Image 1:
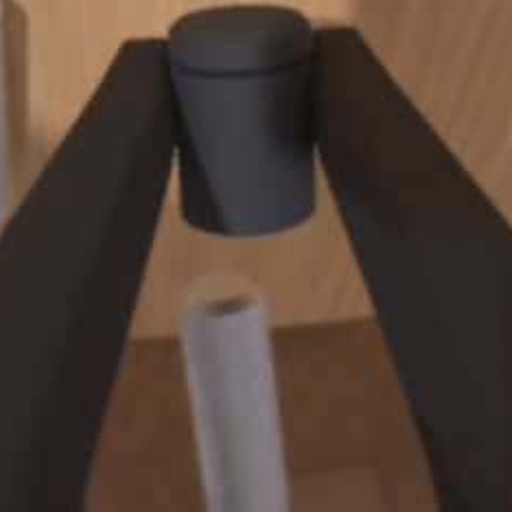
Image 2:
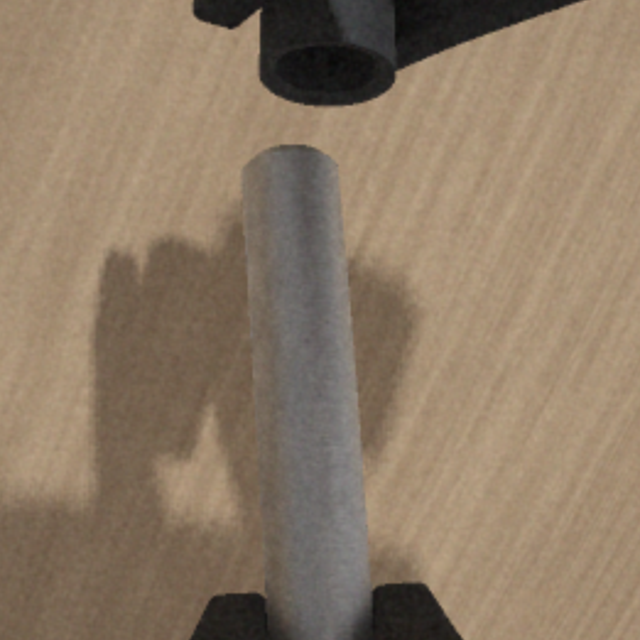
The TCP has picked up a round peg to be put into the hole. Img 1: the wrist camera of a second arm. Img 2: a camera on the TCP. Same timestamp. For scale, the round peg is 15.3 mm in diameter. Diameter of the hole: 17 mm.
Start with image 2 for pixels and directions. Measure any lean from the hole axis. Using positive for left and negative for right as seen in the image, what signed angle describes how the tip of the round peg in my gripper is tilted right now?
5°
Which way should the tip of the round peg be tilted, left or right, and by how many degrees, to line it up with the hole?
Right, 5 degrees
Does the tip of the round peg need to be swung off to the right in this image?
Yes.
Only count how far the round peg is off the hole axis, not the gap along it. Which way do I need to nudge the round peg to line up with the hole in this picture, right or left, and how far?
Right, 6.1 mm
